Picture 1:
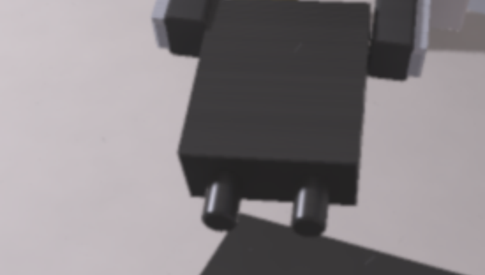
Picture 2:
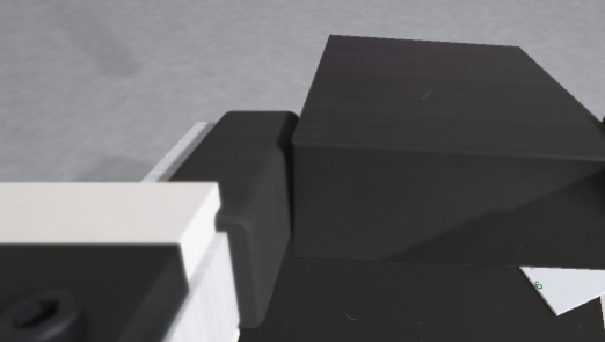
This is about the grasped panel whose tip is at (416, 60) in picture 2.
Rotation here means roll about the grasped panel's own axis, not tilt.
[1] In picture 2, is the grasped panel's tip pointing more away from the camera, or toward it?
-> away
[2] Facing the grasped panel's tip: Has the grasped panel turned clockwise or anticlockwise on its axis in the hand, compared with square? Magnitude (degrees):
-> anticlockwise, 4°
